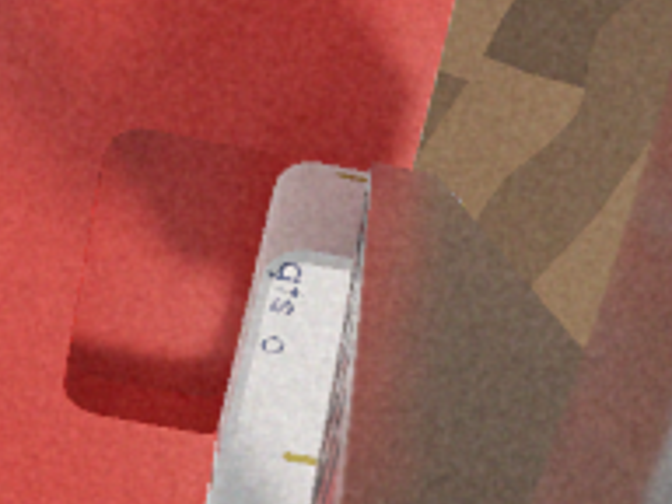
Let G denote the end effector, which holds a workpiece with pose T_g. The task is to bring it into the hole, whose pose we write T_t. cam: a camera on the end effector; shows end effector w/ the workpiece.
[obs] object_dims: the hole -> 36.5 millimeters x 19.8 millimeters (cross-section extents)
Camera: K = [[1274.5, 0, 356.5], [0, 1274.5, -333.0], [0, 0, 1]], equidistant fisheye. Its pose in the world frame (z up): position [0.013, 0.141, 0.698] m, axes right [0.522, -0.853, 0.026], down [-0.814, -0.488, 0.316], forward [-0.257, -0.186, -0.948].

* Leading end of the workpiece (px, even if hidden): [338, 326]
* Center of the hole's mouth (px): [174, 291]
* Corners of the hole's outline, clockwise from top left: [110, 120], [302, 157], [234, 438], [58, 407]
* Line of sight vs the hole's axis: 30°
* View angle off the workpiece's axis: 30°
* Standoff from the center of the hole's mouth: 9.2 mm
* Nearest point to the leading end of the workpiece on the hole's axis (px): [171, 335]
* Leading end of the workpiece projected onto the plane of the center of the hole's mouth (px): [331, 282]
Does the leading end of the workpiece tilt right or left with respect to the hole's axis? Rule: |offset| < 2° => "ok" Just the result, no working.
Right
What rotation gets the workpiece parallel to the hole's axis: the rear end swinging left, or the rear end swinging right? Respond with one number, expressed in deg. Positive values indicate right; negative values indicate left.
+5
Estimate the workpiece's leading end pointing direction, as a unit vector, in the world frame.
[-0.25, -0.18, -0.95]
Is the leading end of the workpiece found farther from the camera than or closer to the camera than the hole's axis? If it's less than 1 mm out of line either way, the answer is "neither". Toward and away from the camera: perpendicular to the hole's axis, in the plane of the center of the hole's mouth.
neither
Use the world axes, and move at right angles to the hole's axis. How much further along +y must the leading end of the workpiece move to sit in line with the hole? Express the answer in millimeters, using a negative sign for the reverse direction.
+13.9
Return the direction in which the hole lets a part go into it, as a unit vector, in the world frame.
[-0.28, -0.09, -0.96]
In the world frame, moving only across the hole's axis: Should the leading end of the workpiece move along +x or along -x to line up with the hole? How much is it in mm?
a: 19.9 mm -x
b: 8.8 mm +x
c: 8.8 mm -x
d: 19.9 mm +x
c
